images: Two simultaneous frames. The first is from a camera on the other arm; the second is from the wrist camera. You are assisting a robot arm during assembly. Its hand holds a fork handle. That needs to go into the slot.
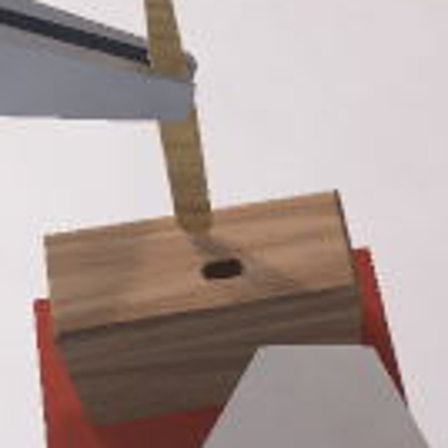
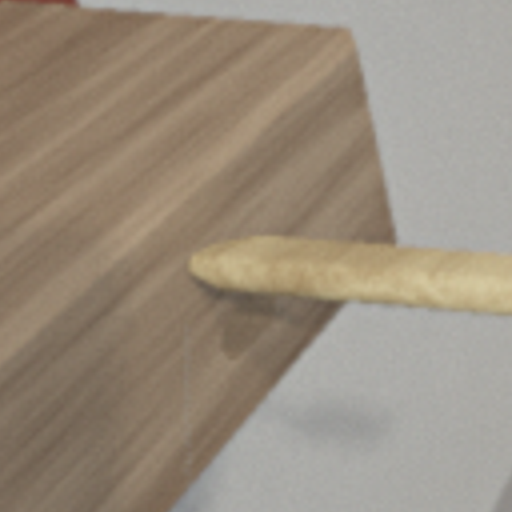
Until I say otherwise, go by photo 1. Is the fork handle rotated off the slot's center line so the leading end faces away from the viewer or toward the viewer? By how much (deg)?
Toward, 3°

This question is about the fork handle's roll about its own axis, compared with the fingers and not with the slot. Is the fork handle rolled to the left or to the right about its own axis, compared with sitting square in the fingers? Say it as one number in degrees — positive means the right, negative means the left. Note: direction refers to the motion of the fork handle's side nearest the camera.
-4

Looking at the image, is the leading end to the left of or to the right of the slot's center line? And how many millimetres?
Left, 5 mm

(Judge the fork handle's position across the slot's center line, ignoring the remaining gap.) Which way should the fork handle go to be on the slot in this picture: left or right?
right

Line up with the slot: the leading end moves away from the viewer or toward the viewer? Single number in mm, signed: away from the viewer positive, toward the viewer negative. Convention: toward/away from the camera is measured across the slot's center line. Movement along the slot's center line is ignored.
-11

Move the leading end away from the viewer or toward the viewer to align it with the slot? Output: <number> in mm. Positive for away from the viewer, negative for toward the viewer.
-11

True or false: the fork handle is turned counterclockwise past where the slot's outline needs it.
False

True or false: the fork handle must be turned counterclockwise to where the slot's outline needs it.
True
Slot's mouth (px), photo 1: (222, 269)
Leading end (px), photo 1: (196, 232)
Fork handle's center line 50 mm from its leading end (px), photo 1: (171, 84)
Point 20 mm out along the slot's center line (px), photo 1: (215, 222)
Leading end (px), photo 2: (206, 259)
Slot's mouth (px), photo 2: (249, 321)
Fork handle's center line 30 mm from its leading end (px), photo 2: (489, 282)
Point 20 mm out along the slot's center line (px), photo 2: (424, 346)
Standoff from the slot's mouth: 1 mm
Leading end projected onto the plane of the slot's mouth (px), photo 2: (198, 258)
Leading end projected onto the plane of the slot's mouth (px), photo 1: (196, 234)

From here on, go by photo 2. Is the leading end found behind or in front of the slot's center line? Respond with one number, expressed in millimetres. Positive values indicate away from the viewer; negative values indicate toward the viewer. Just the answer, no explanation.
-10

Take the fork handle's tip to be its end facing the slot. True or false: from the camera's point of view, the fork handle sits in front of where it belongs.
True

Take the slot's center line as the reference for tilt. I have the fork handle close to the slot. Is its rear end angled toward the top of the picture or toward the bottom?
Top

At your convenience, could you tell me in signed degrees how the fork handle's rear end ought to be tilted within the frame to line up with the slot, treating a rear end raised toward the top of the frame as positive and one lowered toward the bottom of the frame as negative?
-2°
